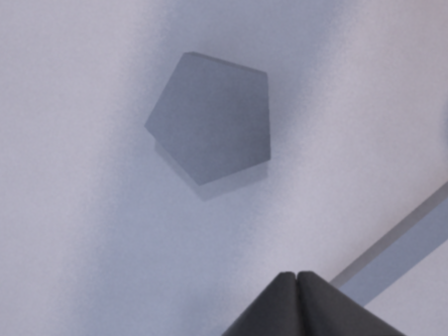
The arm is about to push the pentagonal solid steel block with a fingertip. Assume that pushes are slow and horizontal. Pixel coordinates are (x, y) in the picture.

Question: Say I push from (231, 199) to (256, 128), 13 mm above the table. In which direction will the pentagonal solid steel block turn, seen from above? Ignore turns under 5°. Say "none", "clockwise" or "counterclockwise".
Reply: counterclockwise
